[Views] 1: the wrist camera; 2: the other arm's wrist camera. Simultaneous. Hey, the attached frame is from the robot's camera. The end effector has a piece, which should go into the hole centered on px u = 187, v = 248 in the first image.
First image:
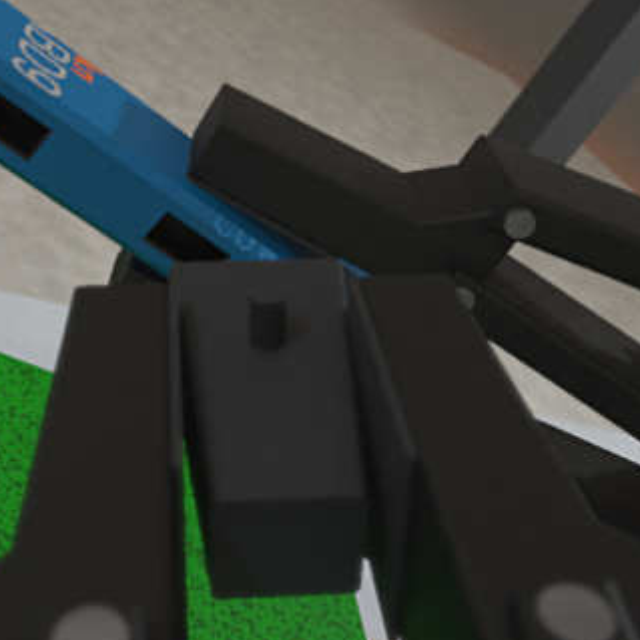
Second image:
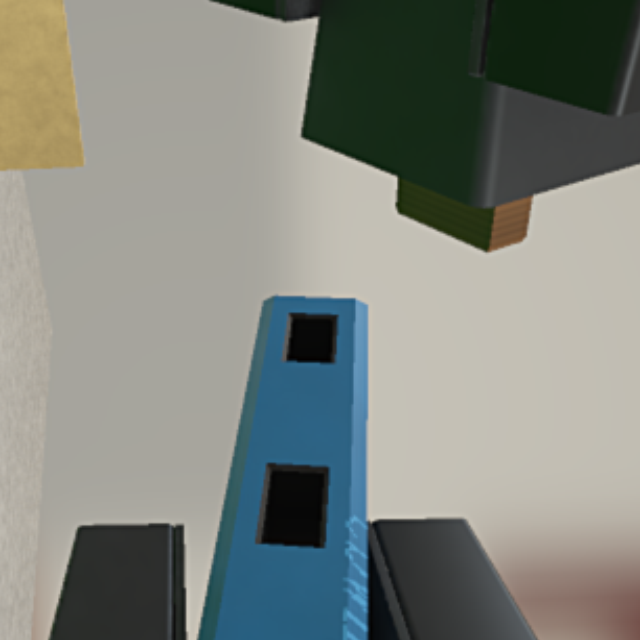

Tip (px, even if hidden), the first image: (250, 294)
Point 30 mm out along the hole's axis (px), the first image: (192, 371)
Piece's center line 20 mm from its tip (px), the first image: (266, 400)
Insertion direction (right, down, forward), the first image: [-0.05, -0.45, 0.89]
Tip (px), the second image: (457, 227)
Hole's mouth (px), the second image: (294, 503)
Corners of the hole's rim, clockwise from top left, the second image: (270, 465), (324, 469), (320, 544), (260, 540)
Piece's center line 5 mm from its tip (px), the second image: (465, 163)
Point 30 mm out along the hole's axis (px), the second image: (305, 189)
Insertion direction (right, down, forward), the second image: [0.02, 0.84, 0.54]
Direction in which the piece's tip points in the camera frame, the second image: [0.02, 0.84, 0.54]
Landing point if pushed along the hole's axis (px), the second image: (423, 509)
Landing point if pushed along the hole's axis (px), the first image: (236, 192)
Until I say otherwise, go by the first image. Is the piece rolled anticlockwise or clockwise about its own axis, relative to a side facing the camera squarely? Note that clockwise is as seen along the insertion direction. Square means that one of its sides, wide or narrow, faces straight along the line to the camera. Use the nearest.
Clockwise
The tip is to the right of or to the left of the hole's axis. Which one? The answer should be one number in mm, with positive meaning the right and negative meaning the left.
+7.9
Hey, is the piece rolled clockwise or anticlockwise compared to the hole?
Anticlockwise
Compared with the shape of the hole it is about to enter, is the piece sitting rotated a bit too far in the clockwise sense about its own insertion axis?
No
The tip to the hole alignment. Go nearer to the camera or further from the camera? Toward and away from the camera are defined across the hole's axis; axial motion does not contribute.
Further
